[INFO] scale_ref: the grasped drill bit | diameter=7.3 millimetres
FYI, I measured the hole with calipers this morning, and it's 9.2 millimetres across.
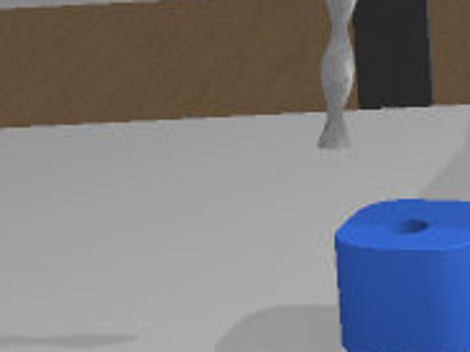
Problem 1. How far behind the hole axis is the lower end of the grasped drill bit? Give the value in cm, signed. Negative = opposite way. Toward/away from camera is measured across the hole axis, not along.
0.4
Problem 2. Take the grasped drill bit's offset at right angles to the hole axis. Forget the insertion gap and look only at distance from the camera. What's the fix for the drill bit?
Move it toward the camera.
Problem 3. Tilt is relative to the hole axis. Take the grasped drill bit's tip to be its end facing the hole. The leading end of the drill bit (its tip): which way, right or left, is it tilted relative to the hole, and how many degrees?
Left, 7°
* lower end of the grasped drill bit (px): (333,146)
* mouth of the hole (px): (407,226)
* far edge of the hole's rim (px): (406,220)
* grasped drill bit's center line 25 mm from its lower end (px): (339,31)
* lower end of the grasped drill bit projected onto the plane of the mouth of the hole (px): (339,226)
